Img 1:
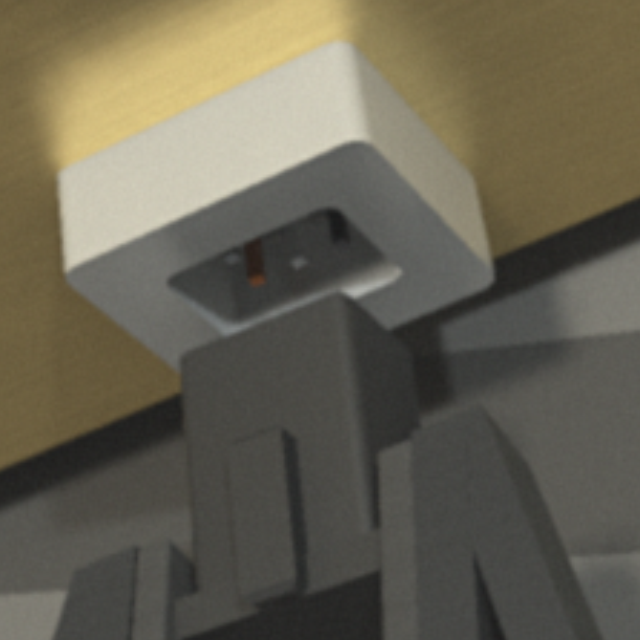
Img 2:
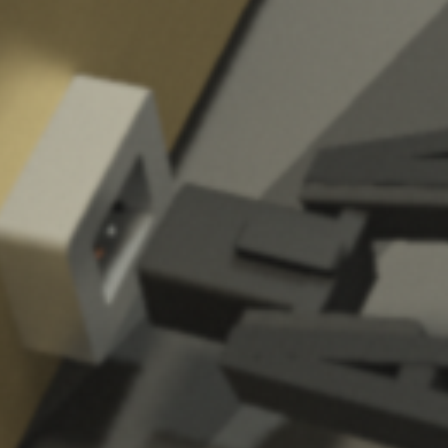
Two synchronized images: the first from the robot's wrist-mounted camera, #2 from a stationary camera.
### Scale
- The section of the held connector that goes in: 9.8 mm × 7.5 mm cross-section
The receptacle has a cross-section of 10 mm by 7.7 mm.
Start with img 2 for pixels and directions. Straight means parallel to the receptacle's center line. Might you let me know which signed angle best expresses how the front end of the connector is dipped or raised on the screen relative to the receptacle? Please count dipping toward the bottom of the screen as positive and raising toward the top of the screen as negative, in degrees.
-2°
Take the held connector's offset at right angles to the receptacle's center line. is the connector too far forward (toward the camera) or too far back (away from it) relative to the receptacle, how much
too far back, 1 mm
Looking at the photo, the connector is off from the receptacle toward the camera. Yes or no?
No
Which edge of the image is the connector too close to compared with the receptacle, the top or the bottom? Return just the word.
bottom
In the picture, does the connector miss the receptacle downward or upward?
It misses downward in the picture.
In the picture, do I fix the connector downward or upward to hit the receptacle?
Fix it upward in the picture.
